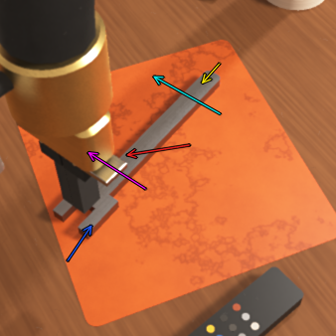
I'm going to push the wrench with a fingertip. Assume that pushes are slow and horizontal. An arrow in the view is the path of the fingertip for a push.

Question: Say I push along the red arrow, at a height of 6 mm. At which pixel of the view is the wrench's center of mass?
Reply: [141, 152]

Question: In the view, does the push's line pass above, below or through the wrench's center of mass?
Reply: Through it

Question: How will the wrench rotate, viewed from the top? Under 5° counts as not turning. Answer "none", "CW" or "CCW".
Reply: none
